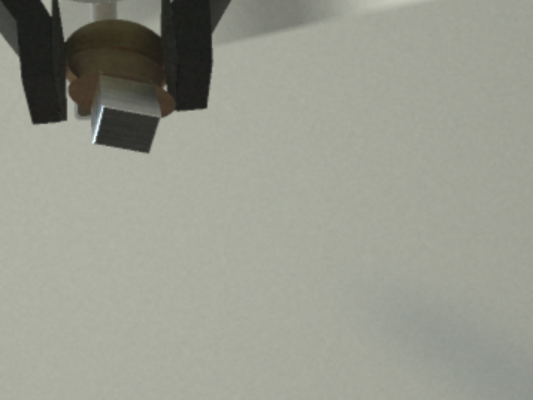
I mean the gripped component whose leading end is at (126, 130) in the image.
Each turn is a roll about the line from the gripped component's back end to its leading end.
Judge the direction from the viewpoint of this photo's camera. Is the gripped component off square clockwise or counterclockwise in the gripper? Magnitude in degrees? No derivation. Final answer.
clockwise, 18°
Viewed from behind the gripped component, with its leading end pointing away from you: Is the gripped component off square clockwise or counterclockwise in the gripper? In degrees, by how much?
counterclockwise, 18°
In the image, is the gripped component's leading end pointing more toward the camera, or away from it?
toward
